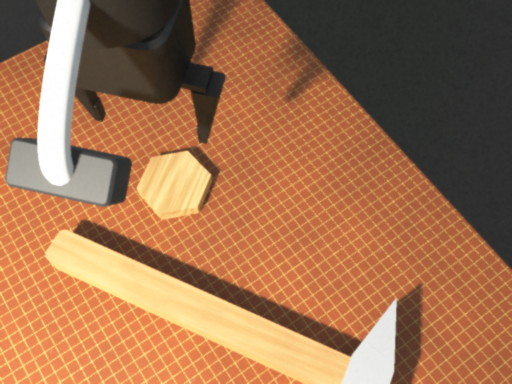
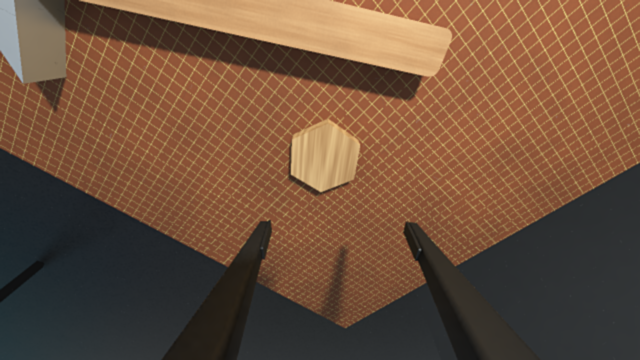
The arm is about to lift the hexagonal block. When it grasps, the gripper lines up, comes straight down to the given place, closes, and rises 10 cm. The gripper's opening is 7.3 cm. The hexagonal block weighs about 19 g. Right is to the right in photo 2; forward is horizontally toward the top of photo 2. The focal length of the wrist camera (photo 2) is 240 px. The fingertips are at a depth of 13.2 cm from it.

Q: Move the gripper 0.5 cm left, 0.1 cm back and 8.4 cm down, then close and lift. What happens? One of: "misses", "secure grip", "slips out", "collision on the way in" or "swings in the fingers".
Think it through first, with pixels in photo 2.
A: Open fingertips: (283, 159) and (369, 160)
Their height above the table: 0.7 cm
Way in: clear.
The fingers overlap it by 0.5 cm from their tips.
Width at the pads: 5.4 cm
Once gripped, the pads press on it head-on.
Weight: about 19 g
Center of mass: (324, 157), 0.2 cm horizontally from the middle of where it's gripped
The pads can hold that.
Answer: secure grip

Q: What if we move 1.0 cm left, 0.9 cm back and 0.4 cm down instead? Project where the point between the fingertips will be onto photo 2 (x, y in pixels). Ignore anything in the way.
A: (320, 232)

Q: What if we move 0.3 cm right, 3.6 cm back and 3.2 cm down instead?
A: (336, 233)

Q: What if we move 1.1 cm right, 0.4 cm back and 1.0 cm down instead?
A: (355, 219)

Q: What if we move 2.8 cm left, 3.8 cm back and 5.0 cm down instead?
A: (298, 220)

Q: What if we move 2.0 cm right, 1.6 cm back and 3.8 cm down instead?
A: (361, 207)

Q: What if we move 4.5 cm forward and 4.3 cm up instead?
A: (352, 209)

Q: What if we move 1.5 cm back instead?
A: (336, 245)
